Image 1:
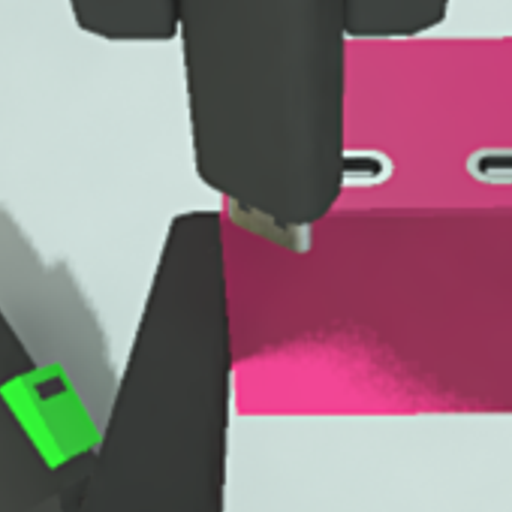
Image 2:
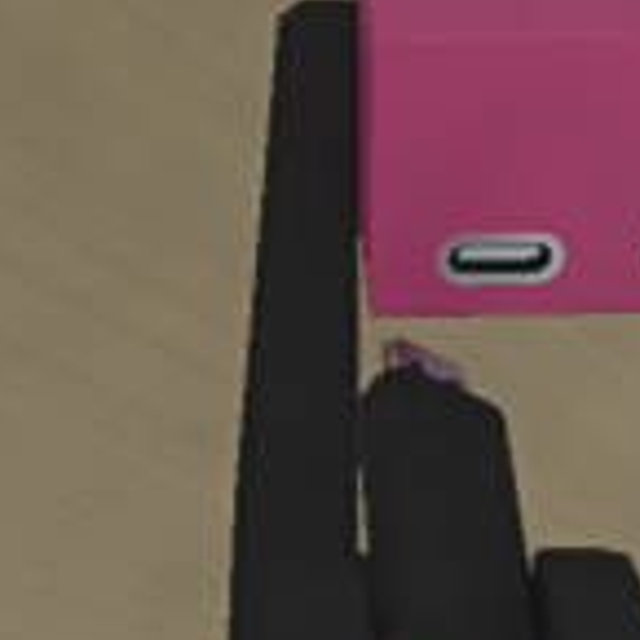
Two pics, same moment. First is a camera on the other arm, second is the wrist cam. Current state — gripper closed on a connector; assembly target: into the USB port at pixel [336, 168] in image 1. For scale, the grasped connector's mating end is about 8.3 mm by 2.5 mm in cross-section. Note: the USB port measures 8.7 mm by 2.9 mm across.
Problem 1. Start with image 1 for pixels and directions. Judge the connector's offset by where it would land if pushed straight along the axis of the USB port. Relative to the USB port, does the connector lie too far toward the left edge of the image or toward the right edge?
It lies too far toward the left edge.

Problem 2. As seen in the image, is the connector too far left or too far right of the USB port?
Too far left

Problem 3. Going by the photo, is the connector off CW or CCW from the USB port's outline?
It's off 31° CW.

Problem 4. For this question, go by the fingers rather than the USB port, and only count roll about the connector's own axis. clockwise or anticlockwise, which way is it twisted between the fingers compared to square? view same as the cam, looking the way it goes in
clockwise

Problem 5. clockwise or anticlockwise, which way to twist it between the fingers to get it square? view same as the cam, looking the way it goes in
anticlockwise

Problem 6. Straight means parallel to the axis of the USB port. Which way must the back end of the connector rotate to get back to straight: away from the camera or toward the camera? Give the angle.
Away from the camera, 6°

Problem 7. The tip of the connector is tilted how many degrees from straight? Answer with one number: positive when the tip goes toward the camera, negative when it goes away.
-6°

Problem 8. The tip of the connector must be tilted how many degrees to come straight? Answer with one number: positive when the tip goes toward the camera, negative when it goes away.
+6°

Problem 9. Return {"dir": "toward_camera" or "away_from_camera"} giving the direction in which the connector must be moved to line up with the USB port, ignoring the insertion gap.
{"dir": "away_from_camera"}
